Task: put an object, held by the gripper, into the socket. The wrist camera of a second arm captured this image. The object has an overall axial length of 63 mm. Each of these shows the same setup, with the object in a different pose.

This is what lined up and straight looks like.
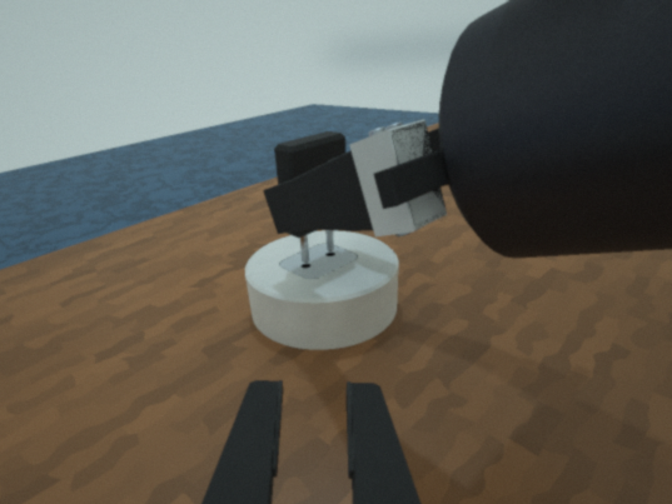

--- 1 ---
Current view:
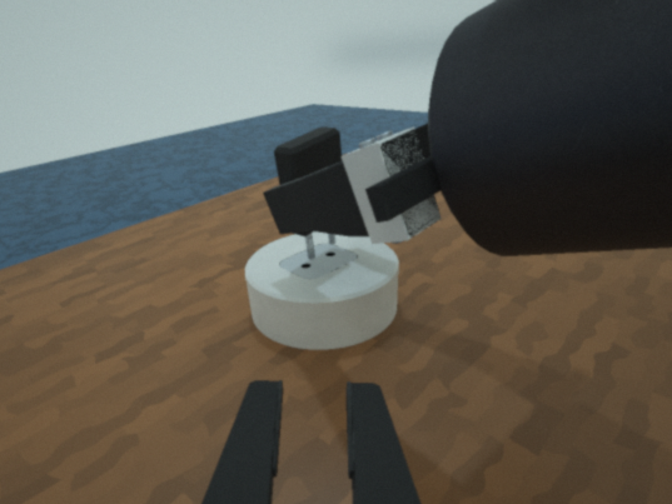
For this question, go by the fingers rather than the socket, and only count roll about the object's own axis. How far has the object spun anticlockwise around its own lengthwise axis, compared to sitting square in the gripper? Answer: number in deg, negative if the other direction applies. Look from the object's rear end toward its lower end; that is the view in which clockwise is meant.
8
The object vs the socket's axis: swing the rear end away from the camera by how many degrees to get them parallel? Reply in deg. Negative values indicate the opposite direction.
3
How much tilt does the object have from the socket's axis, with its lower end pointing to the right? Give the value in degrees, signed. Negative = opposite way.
4
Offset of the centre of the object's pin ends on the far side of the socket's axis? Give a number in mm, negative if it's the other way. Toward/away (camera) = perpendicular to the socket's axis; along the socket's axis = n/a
4
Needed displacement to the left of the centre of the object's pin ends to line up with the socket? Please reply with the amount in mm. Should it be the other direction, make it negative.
3
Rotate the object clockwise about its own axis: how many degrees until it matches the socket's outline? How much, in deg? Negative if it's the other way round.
8
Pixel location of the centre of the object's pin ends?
(322, 250)
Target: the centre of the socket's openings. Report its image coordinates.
(318, 259)
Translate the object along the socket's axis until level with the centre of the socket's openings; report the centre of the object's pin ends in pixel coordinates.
(322, 256)
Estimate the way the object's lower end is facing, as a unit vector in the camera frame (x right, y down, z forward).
[0.13, 0.81, 0.57]

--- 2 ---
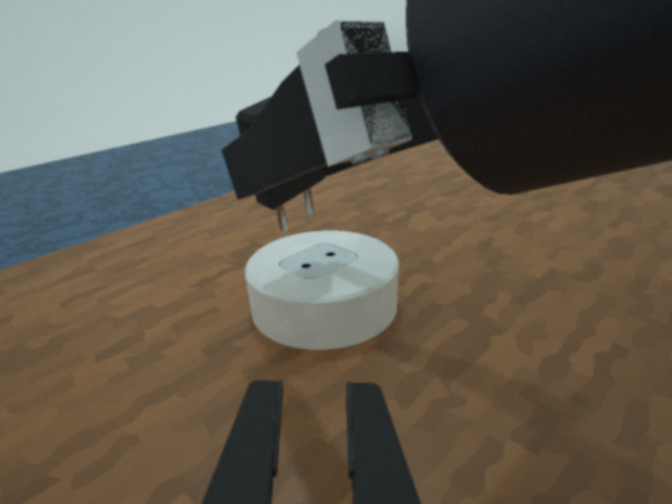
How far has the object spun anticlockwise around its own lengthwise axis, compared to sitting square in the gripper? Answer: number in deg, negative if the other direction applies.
1
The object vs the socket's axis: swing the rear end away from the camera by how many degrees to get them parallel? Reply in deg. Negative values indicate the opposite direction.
12
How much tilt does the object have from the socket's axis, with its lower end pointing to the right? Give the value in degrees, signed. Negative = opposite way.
4
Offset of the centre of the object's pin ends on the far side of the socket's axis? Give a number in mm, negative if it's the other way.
-1
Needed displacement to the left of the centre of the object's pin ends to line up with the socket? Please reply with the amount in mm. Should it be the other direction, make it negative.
-10
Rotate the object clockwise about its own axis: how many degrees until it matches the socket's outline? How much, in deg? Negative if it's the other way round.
0
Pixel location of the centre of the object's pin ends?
(297, 221)
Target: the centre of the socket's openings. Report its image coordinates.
(318, 259)
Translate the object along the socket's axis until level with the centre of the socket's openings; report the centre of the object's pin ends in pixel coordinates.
(301, 262)
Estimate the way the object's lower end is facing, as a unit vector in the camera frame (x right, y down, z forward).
[0.13, 0.71, 0.70]

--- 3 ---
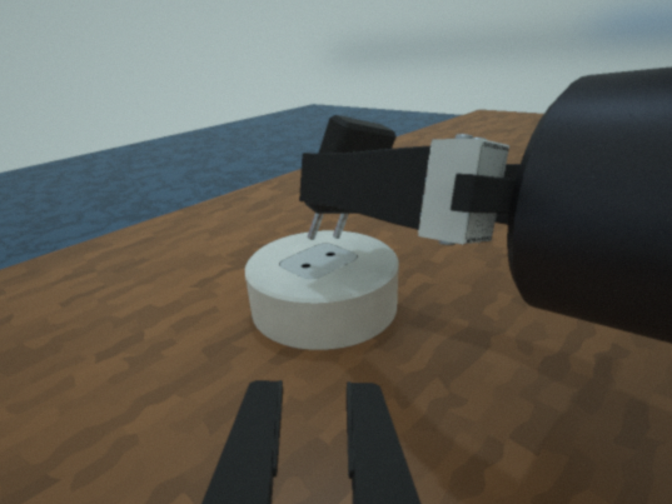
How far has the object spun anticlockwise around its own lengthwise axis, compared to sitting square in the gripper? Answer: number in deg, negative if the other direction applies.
0
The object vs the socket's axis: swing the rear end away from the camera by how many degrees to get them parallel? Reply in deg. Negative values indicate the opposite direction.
1
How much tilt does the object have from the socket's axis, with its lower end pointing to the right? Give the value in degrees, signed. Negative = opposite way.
-22
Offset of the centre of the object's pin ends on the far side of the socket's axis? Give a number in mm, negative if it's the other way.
2
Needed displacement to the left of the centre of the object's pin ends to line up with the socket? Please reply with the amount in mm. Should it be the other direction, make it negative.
4
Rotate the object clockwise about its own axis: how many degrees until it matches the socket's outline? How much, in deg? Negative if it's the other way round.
-4
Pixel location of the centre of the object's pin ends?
(323, 238)
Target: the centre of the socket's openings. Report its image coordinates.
(318, 259)
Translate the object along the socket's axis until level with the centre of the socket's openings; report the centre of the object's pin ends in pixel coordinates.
(324, 258)
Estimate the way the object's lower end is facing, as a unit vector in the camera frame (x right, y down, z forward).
[-0.31, 0.80, 0.52]
